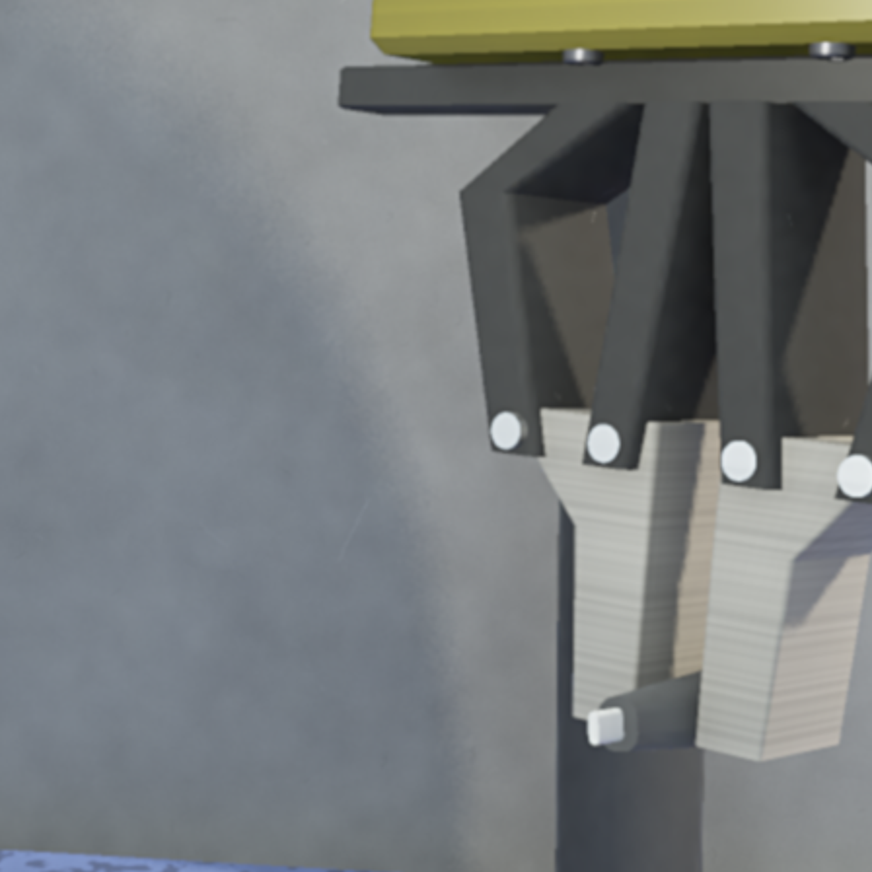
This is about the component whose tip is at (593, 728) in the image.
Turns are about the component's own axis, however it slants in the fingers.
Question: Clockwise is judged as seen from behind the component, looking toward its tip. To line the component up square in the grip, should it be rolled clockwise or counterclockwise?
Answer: Counterclockwise

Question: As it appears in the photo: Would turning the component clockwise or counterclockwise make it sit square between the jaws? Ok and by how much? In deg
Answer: 10° clockwise
